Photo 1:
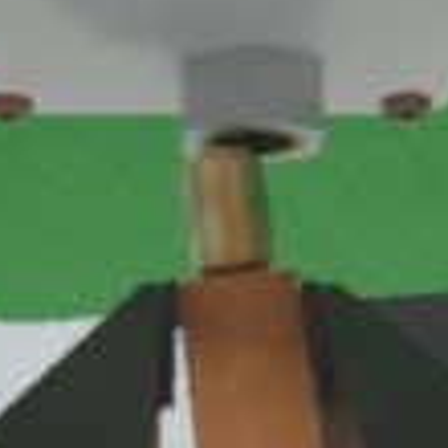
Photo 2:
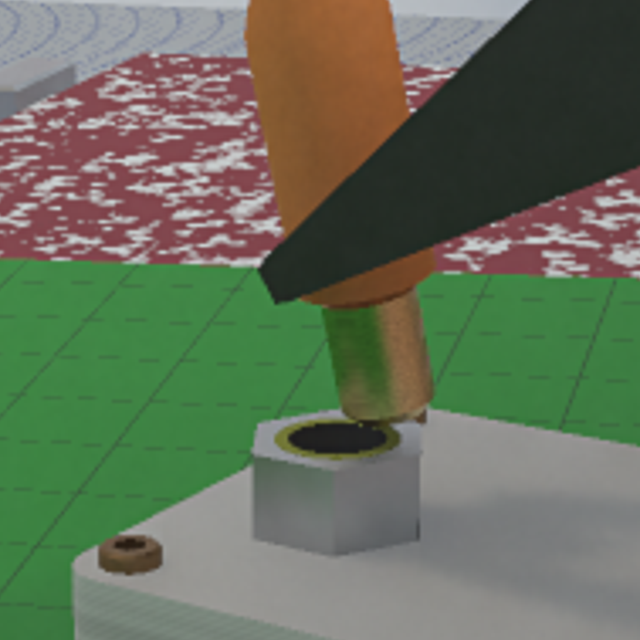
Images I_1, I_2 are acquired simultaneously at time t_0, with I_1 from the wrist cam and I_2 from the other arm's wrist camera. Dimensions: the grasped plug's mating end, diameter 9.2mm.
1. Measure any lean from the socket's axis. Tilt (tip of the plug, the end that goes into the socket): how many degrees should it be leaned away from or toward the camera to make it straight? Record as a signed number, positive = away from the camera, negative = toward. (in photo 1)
9°
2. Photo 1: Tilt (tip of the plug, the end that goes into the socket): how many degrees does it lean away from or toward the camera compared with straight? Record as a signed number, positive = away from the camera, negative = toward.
-9°
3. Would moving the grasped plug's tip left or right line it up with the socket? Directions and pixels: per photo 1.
Right
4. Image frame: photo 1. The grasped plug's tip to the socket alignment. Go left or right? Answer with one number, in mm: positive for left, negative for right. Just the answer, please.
-3.6
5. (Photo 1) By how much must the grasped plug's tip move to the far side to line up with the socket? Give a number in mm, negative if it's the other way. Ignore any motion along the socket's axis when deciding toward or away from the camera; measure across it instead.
3.7
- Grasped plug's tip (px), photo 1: (220, 151)
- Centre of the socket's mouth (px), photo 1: (252, 143)
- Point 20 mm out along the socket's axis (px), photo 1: (255, 319)
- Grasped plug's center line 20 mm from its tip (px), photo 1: (243, 333)
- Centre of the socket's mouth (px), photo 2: (337, 438)
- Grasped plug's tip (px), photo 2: (390, 414)
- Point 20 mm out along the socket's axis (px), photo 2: (339, 238)
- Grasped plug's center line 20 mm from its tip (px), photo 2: (353, 219)
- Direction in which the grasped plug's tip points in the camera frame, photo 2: [0.26, 0.88, 0.39]
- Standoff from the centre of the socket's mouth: 2.0 mm
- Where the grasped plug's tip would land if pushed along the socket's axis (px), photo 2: (390, 434)
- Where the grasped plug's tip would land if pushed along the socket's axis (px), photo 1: (220, 133)
